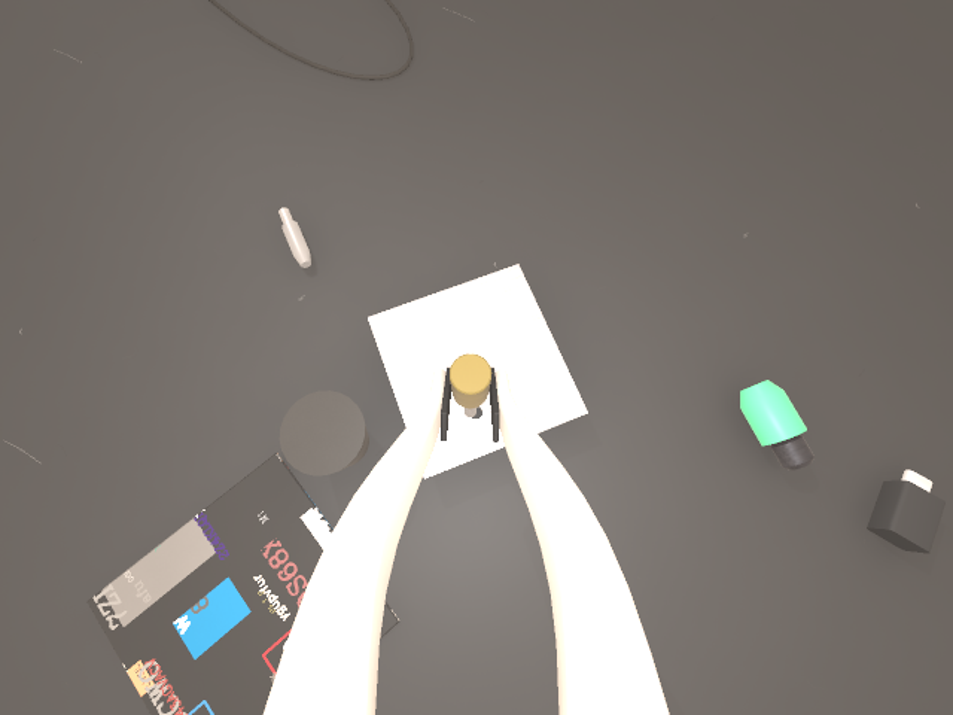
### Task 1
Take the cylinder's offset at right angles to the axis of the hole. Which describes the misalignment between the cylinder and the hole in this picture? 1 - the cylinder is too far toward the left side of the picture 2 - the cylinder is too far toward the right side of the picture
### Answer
1
